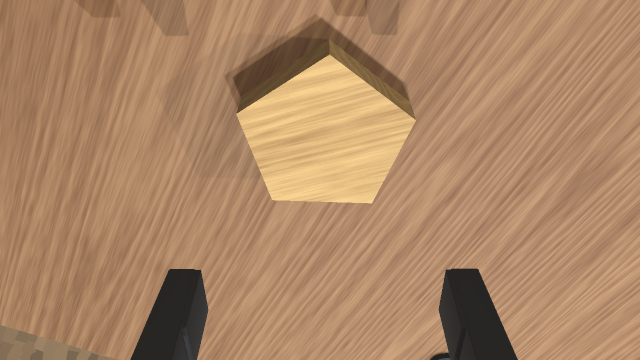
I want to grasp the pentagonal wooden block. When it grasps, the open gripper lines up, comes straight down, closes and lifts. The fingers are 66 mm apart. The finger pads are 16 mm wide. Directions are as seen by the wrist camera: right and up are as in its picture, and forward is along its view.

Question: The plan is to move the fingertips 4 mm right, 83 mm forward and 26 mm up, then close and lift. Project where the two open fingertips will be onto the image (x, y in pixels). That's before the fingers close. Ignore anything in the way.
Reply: [256, 190] and [406, 190]

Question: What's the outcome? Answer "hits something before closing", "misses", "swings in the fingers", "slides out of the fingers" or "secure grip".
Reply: secure grip

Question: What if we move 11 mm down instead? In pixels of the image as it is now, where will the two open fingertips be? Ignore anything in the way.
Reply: [205, 329] and [441, 329]

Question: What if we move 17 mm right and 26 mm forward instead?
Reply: [274, 273] and [475, 273]
